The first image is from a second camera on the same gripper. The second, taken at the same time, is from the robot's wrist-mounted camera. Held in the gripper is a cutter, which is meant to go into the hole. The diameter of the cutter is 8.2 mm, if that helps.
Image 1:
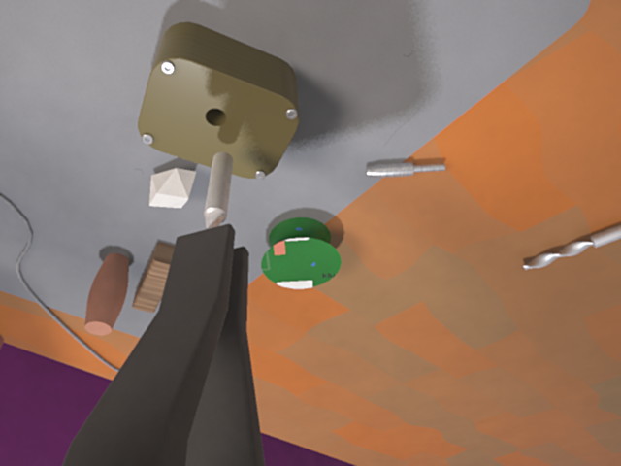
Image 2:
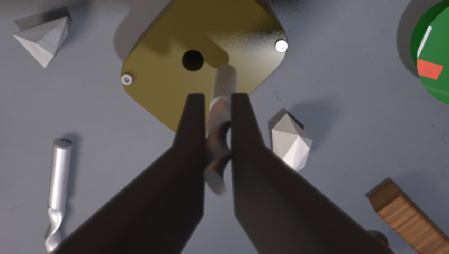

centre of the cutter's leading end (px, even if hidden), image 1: (223, 159)
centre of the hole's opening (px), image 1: (215, 117)
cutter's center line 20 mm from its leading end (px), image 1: (219, 189)
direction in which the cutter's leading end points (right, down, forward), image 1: [-0.04, -0.70, 0.71]
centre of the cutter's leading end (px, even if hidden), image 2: (226, 73)
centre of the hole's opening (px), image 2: (192, 60)
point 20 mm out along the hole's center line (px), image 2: (190, 77)
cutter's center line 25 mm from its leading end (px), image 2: (223, 97)
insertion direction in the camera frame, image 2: [-0.01, -0.41, 0.91]
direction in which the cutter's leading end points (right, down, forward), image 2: [0.04, -0.41, 0.91]
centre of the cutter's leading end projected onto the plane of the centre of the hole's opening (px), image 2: (225, 64)
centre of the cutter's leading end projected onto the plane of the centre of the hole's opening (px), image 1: (225, 142)
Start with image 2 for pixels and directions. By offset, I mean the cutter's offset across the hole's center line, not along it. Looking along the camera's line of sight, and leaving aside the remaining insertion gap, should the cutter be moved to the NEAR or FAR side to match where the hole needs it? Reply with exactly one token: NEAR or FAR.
NEAR
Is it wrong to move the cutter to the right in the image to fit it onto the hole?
Yes
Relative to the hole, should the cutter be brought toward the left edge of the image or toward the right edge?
It should be brought toward the left edge.
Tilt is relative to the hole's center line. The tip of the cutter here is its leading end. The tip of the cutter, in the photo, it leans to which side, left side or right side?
right
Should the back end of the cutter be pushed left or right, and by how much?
Right, 3°
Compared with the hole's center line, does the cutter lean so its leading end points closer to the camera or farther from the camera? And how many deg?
0 deg
